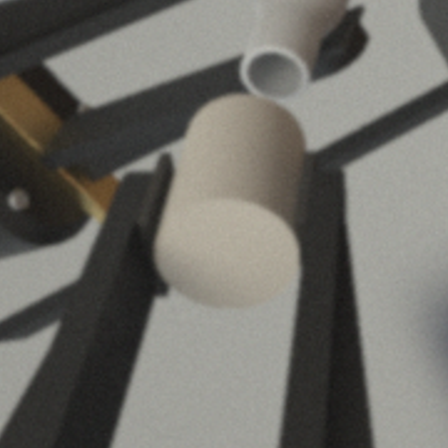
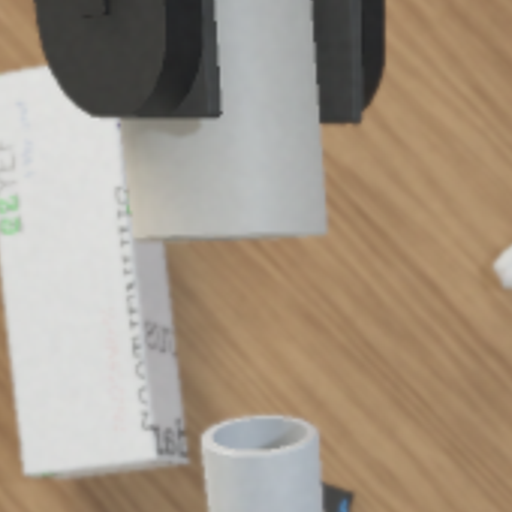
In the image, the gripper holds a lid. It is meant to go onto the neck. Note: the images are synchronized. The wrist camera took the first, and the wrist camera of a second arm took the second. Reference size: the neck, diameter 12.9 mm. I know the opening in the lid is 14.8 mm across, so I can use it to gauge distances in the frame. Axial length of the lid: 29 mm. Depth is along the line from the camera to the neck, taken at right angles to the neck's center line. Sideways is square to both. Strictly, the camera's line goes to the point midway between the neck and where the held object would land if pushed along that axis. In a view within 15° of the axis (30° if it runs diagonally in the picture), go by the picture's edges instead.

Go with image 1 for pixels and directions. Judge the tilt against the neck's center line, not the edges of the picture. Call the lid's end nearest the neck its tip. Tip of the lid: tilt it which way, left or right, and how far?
5° to the right
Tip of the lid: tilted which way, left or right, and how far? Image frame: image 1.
5° to the left
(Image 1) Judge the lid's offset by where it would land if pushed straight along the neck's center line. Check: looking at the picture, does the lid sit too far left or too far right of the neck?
Too far left
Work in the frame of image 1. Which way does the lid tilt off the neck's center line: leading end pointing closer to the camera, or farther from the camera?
Farther
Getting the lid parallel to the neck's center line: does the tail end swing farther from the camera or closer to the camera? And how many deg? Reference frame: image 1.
10 degrees farther
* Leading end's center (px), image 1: (247, 144)
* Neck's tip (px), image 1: (274, 75)
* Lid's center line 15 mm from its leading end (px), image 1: (238, 197)
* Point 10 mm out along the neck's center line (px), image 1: (264, 108)
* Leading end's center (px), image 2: (232, 238)
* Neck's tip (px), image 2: (260, 433)
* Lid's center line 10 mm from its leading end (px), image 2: (222, 135)
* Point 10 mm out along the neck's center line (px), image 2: (252, 346)
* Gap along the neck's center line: 21 mm
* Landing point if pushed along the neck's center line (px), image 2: (250, 433)
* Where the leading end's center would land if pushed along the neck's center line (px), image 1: (271, 71)
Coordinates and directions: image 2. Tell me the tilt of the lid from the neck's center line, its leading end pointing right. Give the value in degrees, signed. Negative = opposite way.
0
